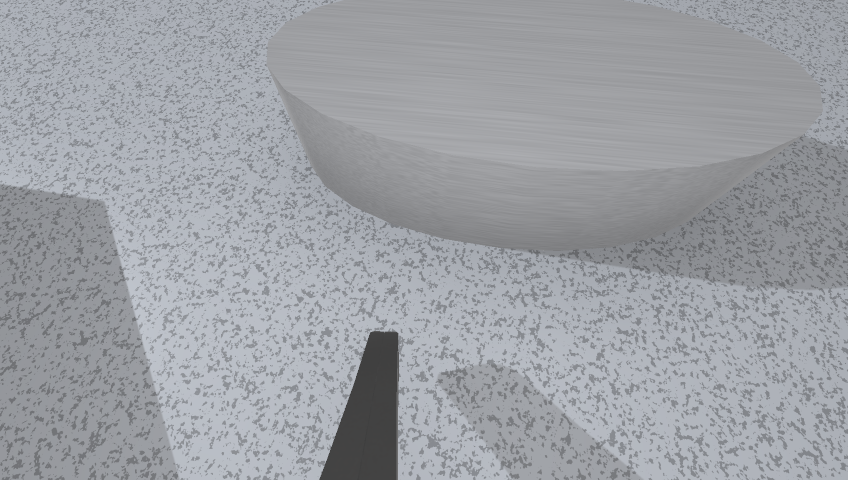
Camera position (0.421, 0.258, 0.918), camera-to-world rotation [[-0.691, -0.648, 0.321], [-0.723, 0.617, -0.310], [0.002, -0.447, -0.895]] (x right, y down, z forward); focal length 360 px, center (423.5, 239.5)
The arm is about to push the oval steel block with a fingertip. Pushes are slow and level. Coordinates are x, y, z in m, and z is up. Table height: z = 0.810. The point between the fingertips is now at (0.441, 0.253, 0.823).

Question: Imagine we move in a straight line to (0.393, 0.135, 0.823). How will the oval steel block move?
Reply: It slides along with almost no turn.
